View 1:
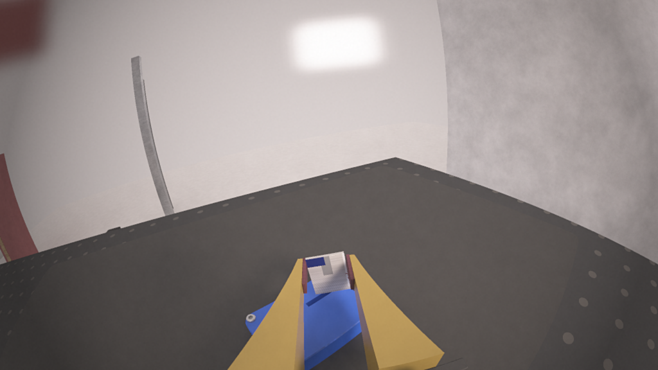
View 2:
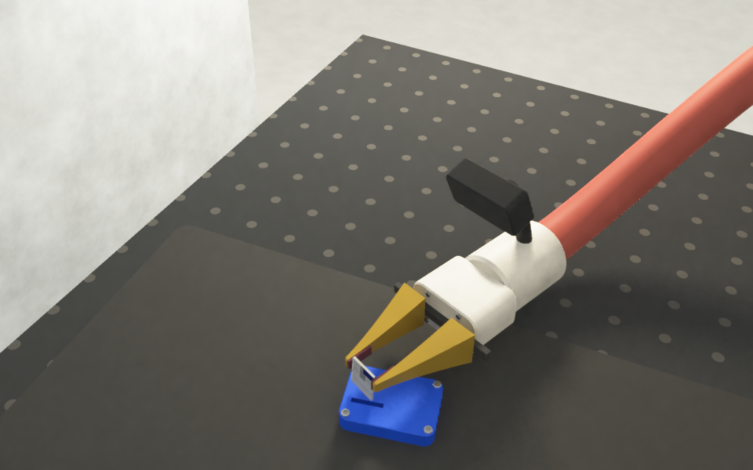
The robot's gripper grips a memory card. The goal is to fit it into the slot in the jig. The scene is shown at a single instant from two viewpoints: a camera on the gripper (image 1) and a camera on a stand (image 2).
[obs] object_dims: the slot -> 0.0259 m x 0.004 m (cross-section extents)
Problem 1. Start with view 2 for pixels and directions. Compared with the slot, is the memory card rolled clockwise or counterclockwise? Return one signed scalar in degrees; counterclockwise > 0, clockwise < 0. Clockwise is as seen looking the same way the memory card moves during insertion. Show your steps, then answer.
Across its leading end, its midline runs from [352, 380] to [372, 400]
Matched to the slot, that would run from [347, 386] to [376, 393]
So it's rolled about 36° clockwise
Final answer: -36
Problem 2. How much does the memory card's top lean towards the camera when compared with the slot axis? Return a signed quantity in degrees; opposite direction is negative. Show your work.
Leading end at [362, 390]
30 mm back along its center line: [364, 368]
If it were straight, that would be at [362, 366]
The difference has a component of 1.8 px towards the camera
At about 1.06 px/mm, that's 1.8 / 1.06 = 1.7 mm
Its top leans asin(1.7 / 30) = 3° that way, so its leading end points away from the camera
Final answer: 3
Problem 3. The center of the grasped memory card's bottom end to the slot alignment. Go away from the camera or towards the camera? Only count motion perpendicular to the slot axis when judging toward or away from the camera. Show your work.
View 2: leading end at [362, 390], slot at [367, 402]
View 1: leading end at [333, 290], slot at [321, 295]
Let g be the gap along the axis, d the offset away from view 2's camera, and s the offset to the right in view 2
s ≈ -4.3 mm
In view 2 it looks 9.5 mm out along the axis: 0.57 g + 0.82 d + 0.01 s = 9.5
In view 1 it looks 2.1 mm out along the axis: 0.68 g - 0.55 d - 0.49 s = 2.1
Solving: g = 6.0 mm, d = 7.5 mm
Final answer: Towards
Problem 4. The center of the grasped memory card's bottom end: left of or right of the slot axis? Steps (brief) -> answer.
Leading end at [362, 390], slot at [367, 402]
Gap along the axis ≈ 6.0 mm
Pushed straight in, it lands at [361, 394]
Its miss has a component of 5.5 px left
Scale that way ≈ 1.27 px/mm
Offset = 5.5 / 1.27 = 4.3 mm
Final answer: Left
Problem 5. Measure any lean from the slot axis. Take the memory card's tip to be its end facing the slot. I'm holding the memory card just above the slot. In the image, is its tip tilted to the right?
No
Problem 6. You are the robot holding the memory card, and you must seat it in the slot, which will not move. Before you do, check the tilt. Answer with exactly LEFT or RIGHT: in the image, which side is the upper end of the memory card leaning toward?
RIGHT
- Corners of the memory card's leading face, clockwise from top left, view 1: [315, 292], [350, 286], [350, 288], [315, 294]
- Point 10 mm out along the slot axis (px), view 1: [320, 286]
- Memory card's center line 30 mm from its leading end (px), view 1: [324, 258]
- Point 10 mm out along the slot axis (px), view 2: [367, 395]
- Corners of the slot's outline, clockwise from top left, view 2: [351, 397], [384, 403], [382, 408], [350, 401]
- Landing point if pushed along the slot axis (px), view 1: [333, 296]
